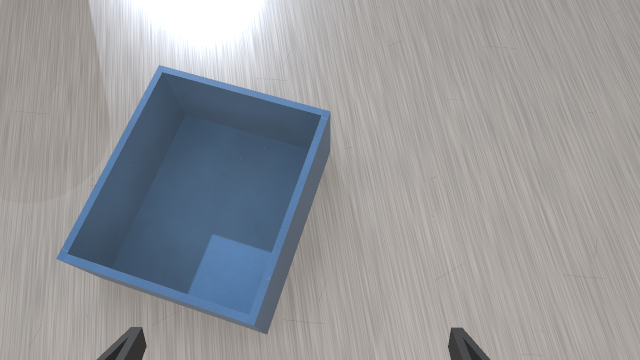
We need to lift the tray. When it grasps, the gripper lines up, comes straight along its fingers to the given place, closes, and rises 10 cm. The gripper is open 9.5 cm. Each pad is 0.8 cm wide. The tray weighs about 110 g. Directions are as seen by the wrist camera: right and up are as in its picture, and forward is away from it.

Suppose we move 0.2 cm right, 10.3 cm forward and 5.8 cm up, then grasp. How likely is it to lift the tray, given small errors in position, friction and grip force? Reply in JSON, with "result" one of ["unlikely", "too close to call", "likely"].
{"result": "unlikely"}

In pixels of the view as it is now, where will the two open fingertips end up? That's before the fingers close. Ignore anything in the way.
[220, 163] and [400, 162]

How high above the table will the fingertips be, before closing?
5.7 cm

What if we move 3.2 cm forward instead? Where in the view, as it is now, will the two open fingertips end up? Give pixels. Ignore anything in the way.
[175, 309] and [426, 309]

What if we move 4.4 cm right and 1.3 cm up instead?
[283, 294] and [590, 294]

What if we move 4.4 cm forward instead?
[184, 300] and [419, 301]
